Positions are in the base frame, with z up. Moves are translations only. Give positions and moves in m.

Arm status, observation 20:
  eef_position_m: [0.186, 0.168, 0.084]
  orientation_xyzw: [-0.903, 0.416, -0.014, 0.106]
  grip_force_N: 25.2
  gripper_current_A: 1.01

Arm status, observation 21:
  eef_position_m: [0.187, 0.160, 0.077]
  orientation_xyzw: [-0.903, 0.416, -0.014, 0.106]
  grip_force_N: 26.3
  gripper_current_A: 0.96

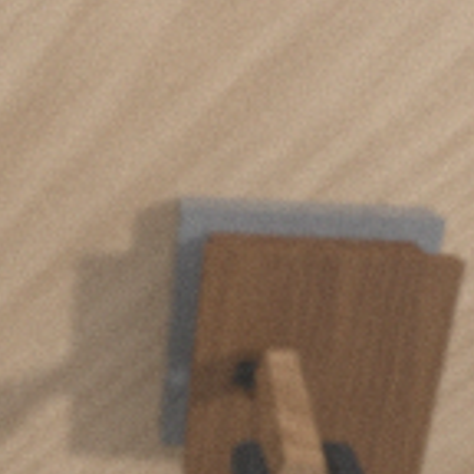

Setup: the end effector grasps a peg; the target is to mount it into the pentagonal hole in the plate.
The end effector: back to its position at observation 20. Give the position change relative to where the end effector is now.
[-0.001, 0.008, 0.007]

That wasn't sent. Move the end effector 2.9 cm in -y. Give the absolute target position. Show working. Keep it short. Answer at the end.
Now at [0.187, 0.160, 0.077]
Move by [0.000, -0.029, 0.000]
x: 0.187 + 0.000 = 0.187
y: 0.160 - 0.029 = 0.131
z: 0.077 + 0.000 = 0.077
Final answer: [0.187, 0.131, 0.077]

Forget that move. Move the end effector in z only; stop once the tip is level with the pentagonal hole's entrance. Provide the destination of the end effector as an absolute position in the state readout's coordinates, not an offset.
[0.187, 0.160, 0.071]

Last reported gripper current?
0.96 A
